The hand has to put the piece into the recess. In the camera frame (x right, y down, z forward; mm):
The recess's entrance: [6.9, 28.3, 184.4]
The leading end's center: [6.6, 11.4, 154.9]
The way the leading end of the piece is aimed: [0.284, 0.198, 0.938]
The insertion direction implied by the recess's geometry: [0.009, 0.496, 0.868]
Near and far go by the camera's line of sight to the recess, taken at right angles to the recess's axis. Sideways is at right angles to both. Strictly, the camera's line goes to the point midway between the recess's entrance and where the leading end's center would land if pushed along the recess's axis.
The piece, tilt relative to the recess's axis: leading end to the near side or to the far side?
far side
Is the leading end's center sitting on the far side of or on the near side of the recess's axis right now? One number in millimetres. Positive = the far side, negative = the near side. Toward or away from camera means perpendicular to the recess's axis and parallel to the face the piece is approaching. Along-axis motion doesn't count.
0.1
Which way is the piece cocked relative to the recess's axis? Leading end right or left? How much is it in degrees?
right, 15 deg
